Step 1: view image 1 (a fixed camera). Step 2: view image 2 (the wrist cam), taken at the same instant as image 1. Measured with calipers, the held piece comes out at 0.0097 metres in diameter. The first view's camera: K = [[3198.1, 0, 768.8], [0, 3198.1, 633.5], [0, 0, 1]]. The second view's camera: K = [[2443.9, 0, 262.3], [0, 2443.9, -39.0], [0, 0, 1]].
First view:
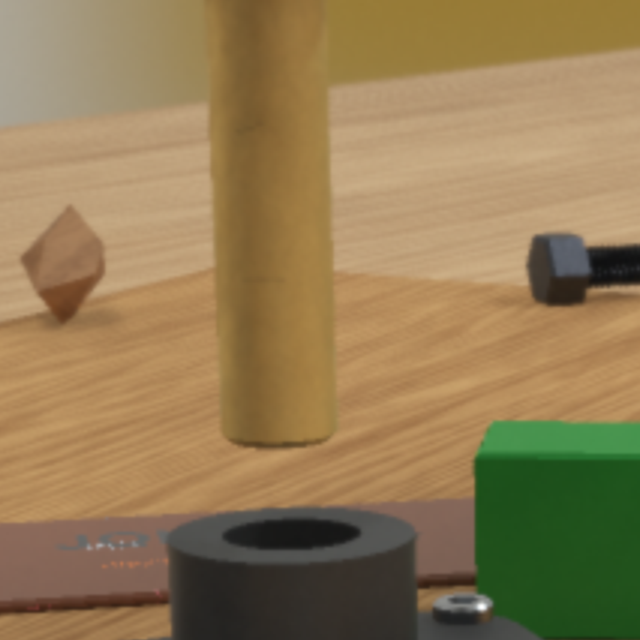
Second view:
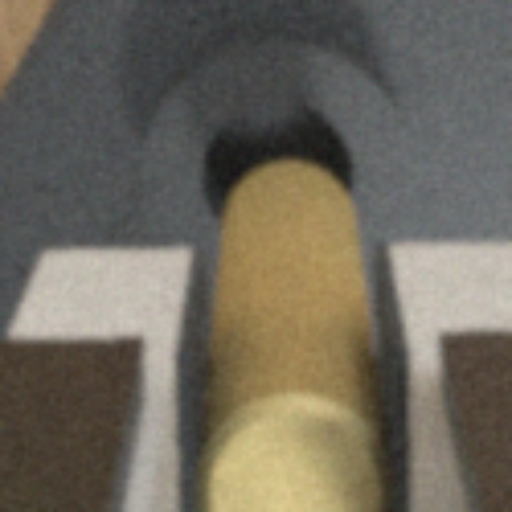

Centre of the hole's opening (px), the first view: (291,534)
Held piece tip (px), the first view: (279,439)
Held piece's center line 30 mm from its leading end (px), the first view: (267,76)
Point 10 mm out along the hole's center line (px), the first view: (288,418)
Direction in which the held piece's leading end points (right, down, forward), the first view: [-0.01, 0.97, 0.26]
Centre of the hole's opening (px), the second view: (277,176)
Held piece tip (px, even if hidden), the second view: (289,225)
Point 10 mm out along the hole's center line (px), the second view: (277,203)
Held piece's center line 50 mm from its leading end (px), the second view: (293,428)
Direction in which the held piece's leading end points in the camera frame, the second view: [0.01, -0.11, 0.99]
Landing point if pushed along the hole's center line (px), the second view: (289,200)
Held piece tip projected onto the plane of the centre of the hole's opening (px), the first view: (283,539)

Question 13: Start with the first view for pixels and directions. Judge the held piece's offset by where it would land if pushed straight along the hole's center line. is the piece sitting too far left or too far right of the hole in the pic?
too far left

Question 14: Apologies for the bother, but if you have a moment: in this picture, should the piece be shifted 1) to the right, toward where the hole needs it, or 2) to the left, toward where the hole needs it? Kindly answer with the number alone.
1

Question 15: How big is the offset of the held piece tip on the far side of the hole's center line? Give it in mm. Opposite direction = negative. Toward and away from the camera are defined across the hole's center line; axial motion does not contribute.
-2.0

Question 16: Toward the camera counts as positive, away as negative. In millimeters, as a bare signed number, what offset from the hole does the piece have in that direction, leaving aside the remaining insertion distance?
2.0

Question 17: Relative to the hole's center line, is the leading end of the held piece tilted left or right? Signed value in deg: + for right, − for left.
0
